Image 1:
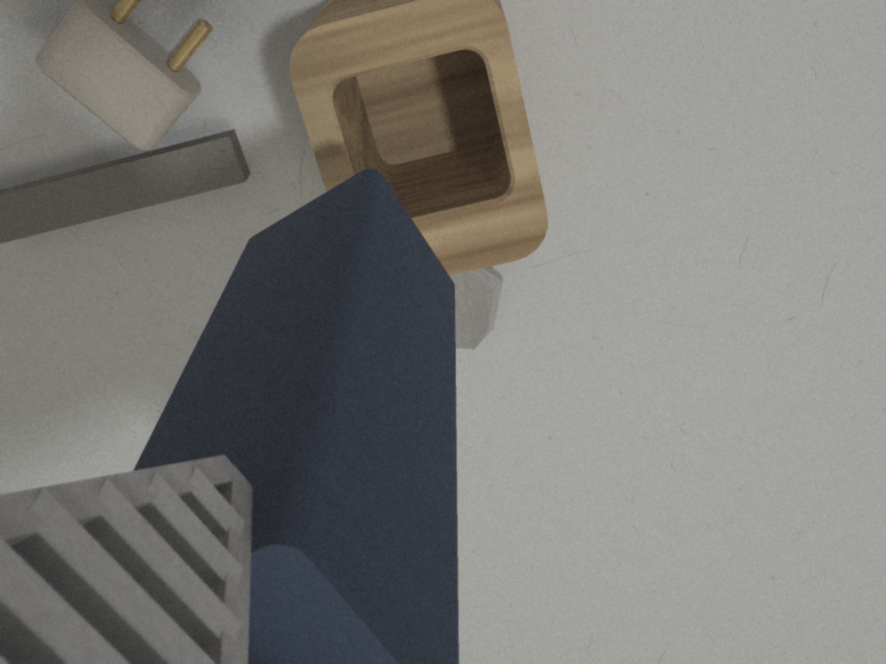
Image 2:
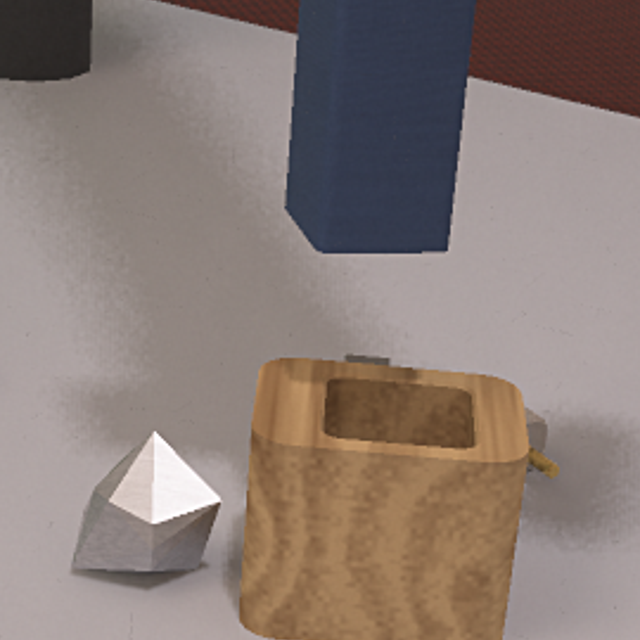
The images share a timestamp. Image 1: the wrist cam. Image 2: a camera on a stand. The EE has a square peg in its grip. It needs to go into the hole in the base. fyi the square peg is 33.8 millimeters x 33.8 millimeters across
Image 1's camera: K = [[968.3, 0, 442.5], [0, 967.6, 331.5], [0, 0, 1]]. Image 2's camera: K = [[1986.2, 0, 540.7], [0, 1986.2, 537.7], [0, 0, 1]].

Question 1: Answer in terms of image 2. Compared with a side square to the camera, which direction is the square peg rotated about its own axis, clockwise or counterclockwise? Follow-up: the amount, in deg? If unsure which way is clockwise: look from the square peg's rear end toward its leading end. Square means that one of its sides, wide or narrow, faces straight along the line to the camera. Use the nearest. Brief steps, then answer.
Across its leading end, its midline runs from (299, 229) to (429, 228)
Square to the camera, that would run from (297, 221) to (433, 235)
So it's rolled about 19° counterclockwise
Answer: Counterclockwise, 19 degrees
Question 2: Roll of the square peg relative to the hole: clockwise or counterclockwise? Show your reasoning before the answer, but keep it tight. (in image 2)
Across its leading end, its midline runs from (299, 229) to (429, 228)
Matched to the hole, that would run from (297, 221) to (433, 235)
So it's rolled about 17° counterclockwise
Answer: Counterclockwise
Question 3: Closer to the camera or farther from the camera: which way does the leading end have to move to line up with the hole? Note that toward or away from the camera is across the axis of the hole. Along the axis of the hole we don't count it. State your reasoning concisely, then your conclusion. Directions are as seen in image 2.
Image 2: leading end at (365, 228), hole at (399, 409)
Image 1: leading end at (351, 268), hole at (423, 141)
Let g be the gap along the axis, d the offset away from image 2's camera, and s the offset to the right in image 2
s ≈ -12.9 mm
In image 2 it looks 43.7 mm out along the axis: 0.91 g + 0.42 d + 0.01 s = 43.7
In image 1 it looks -12.7 mm across the axis (right is positive): -0.95 d - 0.3 s = -12.7
Solving: g = 40.1 mm, d = 17.4 mm
Answer: Closer
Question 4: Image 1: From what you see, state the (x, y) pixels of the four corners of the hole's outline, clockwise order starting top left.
(326, 84), (481, 45), (514, 195), (369, 229)
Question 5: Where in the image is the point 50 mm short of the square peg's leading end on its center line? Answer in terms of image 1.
(324, 387)
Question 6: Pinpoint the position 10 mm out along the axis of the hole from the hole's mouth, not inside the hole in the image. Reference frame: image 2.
(403, 373)
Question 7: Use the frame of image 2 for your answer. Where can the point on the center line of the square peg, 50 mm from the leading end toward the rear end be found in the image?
(384, 28)
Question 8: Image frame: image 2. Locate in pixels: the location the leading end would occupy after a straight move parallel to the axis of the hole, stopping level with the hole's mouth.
(352, 376)
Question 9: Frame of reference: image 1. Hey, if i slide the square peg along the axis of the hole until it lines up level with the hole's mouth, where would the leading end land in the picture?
(366, 204)
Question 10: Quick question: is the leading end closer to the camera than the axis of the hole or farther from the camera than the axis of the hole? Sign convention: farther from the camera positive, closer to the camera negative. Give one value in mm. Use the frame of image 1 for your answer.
+18.5
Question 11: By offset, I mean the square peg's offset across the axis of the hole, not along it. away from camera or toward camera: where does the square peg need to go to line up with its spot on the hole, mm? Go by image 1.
toward camera, 18.5 mm
